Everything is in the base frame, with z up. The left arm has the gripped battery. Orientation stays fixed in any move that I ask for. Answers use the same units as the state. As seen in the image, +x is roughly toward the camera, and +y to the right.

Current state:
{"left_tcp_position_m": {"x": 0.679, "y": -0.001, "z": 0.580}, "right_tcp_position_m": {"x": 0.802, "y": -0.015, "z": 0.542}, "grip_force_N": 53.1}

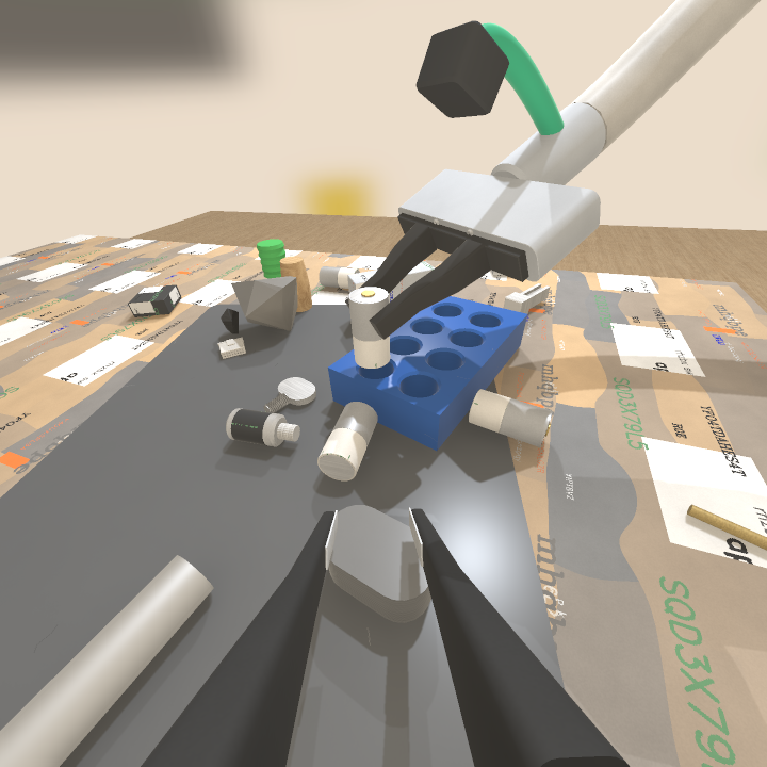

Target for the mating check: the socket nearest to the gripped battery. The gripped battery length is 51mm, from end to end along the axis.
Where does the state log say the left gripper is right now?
{"x": 0.679, "y": -0.001, "z": 0.580}
